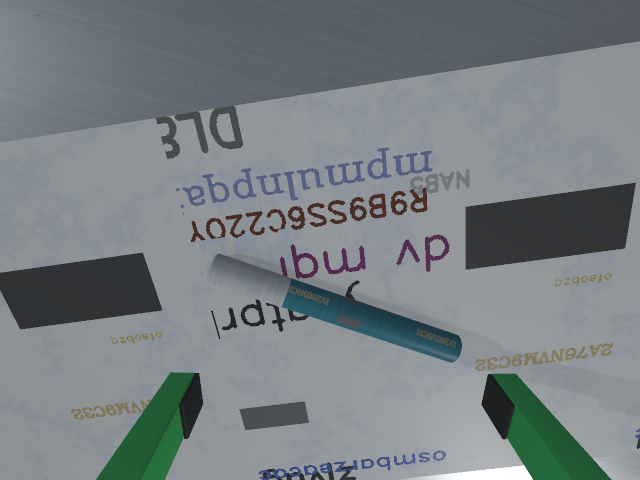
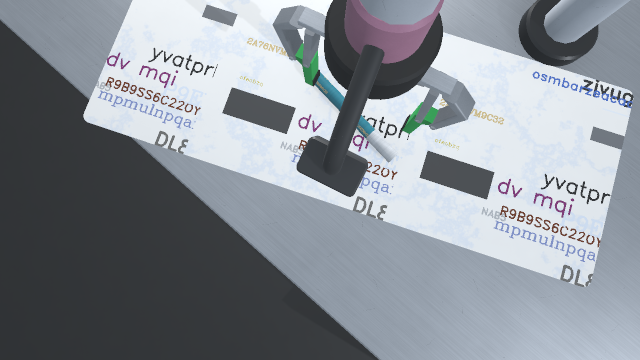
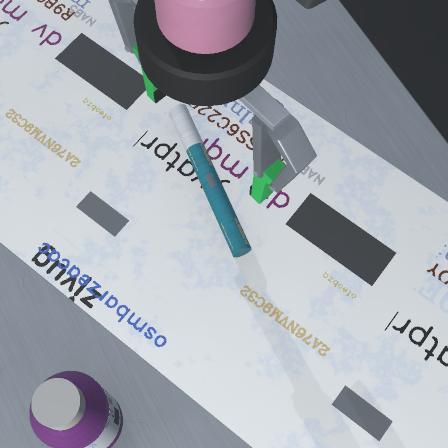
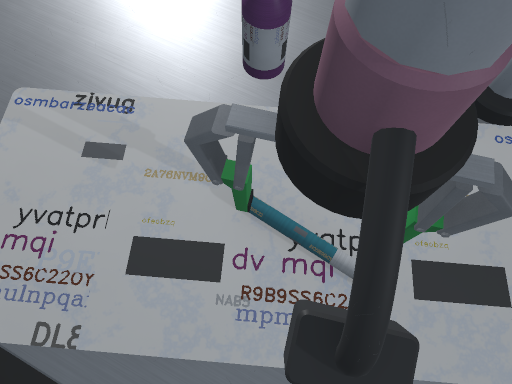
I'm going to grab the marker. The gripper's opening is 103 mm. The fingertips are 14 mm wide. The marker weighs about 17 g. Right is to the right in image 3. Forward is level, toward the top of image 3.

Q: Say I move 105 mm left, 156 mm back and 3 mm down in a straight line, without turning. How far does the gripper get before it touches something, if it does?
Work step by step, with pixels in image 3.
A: Path of the gripper's tip: [208, 142] to [49, 350]
Height above the table: 66 mm to 63 mm
After 172 mm, a finger hits the bottle at [105, 393].
Answer: About 172 mm
